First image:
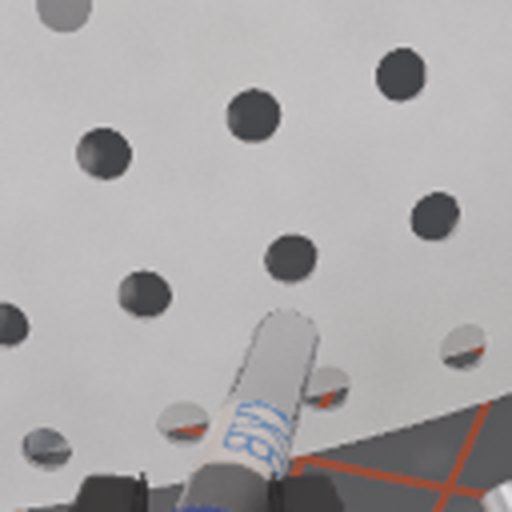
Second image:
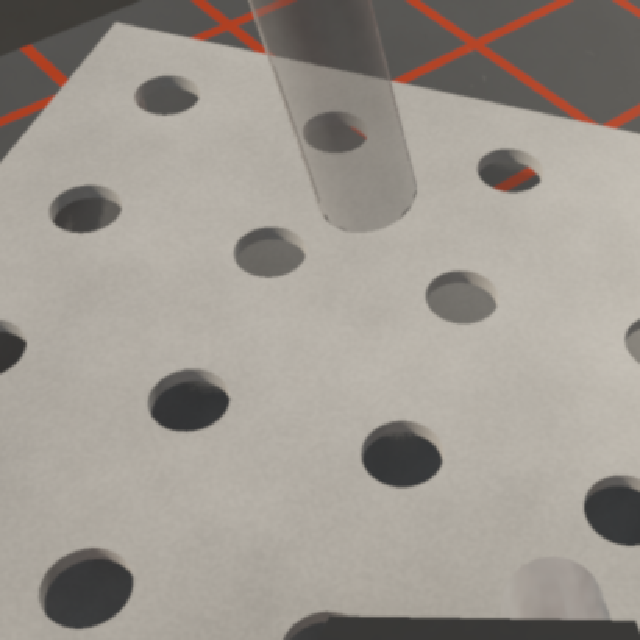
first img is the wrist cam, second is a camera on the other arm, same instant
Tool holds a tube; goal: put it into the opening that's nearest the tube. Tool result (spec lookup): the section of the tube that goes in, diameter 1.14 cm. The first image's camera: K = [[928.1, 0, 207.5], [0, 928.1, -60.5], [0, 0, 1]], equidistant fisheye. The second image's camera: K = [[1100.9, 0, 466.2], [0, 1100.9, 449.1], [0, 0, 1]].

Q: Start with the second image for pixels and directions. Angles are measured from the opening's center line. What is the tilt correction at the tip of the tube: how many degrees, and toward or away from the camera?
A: 4° away from the camera

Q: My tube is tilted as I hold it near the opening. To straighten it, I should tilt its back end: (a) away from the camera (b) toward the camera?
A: b

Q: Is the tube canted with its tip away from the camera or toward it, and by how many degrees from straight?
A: Tip toward the camera, 4°

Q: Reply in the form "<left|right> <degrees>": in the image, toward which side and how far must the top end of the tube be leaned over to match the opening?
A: right 13

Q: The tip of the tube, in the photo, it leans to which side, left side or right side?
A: right

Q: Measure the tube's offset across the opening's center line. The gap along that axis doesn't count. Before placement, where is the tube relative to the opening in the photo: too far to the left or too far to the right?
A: It's too far to the left.

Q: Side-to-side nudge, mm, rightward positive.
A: 4.0 mm

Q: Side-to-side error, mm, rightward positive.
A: -4.0 mm

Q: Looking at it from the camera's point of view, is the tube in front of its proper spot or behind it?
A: behind

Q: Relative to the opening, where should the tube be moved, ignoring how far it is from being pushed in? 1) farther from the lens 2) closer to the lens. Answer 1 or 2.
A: 2

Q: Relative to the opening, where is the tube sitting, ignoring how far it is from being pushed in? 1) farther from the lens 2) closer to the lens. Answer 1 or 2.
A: 1
